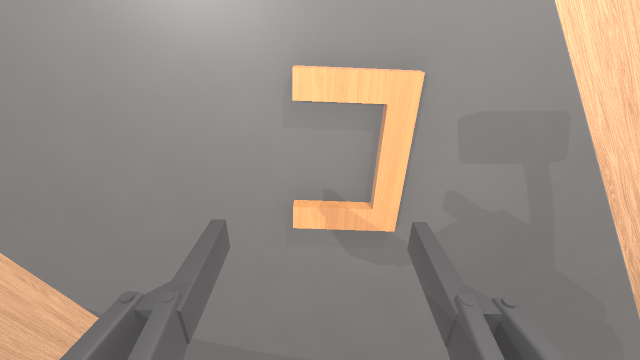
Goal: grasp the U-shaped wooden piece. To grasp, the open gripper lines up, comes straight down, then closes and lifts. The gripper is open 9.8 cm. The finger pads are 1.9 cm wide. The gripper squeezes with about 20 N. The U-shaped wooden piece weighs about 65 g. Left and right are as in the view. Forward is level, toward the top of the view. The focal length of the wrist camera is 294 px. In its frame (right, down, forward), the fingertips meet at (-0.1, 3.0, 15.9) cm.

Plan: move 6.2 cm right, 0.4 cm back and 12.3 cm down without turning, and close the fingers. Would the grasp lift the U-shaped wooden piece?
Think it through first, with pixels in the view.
Open fingertips: (333, 154) and (440, 155)
Their height above the table: 0.9 cm
Way in: clear.
The fingers overlap it by 0.5 cm from their tips.
Width at the pads: 2.5 cm
Once gripped, the pads press on it head-on.
Weight: about 65 g
Center of mass: (363, 158), 2.8 cm horizontally from the middle of where it's gripped
The pads can hold that.
Answer: Yes
